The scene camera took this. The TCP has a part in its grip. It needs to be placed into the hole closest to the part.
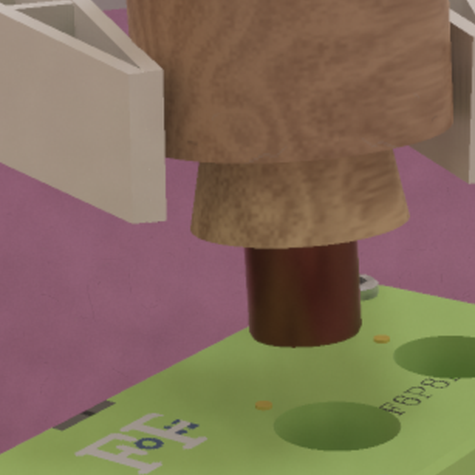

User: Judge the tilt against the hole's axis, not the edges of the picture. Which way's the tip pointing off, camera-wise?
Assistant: Toward the camera.

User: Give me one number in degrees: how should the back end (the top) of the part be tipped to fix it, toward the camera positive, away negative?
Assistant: +5°

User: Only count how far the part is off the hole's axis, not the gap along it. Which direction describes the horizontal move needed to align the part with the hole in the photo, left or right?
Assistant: Right

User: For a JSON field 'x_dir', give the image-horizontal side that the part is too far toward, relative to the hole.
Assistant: left

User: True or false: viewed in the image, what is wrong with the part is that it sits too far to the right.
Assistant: False

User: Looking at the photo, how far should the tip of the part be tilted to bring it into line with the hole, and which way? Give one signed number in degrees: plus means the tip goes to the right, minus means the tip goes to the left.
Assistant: -3°

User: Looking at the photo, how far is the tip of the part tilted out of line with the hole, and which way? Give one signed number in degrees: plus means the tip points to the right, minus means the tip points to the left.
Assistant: 3°

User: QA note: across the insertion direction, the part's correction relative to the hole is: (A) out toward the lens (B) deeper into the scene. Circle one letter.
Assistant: A

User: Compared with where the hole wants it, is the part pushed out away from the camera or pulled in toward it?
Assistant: Pushed out
